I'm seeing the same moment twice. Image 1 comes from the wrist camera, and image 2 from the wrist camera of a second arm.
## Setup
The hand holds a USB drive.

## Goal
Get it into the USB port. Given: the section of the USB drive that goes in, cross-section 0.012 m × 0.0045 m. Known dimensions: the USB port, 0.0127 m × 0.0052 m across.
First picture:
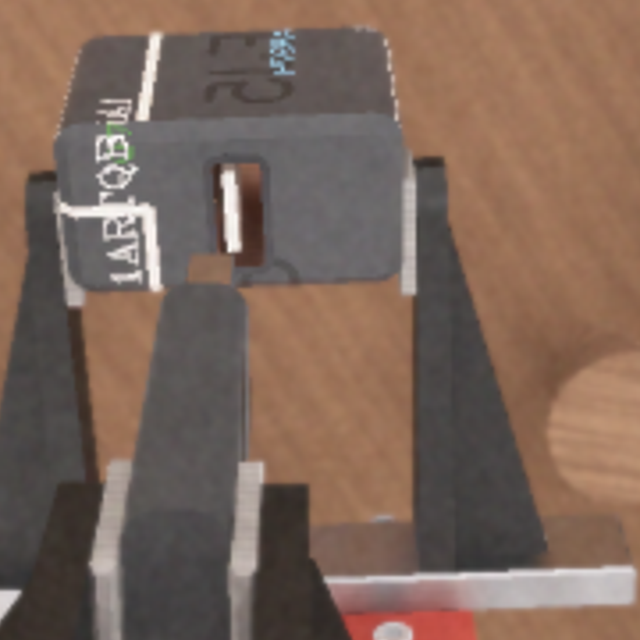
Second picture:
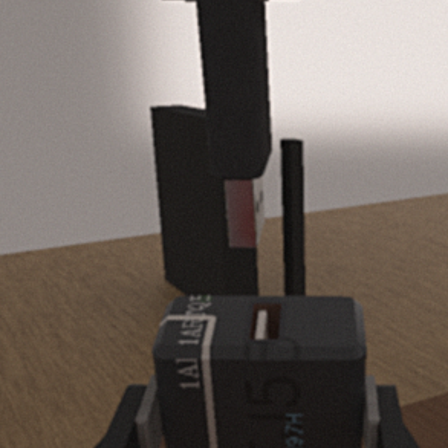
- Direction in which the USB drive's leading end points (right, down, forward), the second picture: [0.02, 0.87, 0.48]
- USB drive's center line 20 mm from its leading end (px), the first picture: (200, 409)
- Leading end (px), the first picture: (213, 306)
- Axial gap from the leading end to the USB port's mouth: 17.7 mm
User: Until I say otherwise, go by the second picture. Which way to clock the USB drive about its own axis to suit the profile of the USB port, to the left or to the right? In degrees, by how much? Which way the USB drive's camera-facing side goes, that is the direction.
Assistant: Right, 2°
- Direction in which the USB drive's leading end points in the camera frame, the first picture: [0.00, -0.47, 0.88]
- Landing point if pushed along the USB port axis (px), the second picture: (252, 323)
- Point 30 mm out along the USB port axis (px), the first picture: (232, 363)
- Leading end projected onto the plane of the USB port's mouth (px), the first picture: (218, 224)
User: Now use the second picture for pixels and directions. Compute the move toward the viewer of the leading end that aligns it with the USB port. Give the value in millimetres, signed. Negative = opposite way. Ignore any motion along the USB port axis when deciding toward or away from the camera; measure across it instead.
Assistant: -0.8
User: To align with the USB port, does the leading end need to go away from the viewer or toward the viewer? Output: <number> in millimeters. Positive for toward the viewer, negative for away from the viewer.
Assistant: -0.8
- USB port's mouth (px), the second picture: (265, 320)
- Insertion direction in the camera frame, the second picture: [0.00, 0.85, 0.53]
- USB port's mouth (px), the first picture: (239, 215)
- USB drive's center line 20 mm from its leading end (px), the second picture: (239, 113)
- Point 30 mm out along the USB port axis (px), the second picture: (259, 161)
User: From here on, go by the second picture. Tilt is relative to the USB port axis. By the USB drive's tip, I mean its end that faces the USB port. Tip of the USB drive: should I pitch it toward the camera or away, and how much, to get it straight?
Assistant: Away, 3°
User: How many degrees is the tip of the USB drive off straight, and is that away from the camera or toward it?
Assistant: 3°, toward the camera
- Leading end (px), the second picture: (248, 234)
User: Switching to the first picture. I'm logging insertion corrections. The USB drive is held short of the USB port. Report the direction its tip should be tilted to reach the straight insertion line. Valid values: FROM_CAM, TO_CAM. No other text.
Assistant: TO_CAM
